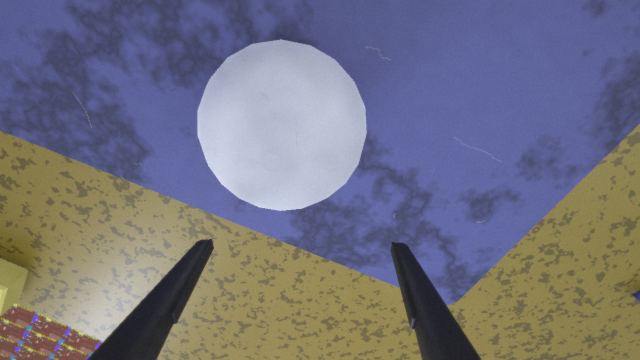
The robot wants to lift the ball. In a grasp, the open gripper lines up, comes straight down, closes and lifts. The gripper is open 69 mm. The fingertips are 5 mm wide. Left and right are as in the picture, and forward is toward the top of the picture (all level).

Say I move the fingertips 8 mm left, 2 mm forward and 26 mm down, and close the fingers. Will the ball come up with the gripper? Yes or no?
No
